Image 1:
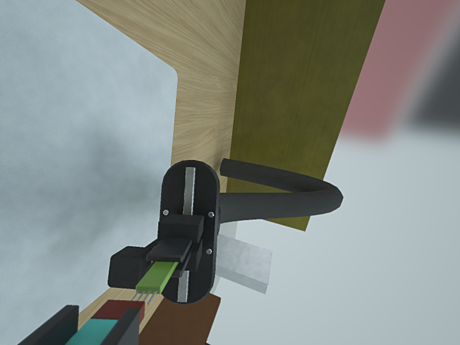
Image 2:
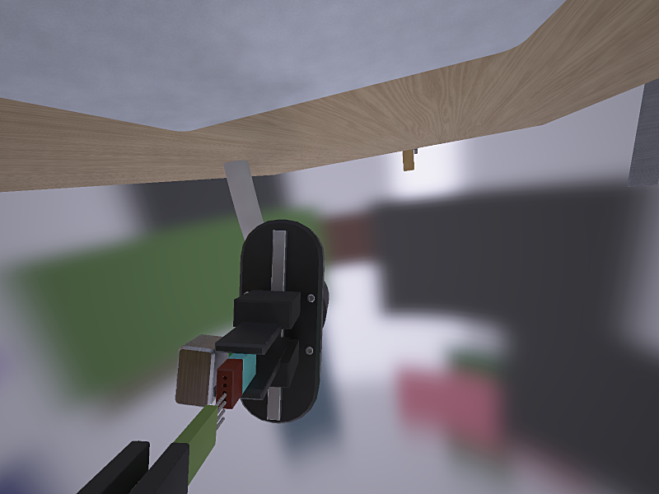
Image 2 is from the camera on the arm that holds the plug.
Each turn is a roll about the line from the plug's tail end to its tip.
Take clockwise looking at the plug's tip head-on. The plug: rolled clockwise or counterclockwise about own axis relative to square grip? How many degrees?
Counterclockwise, 3°
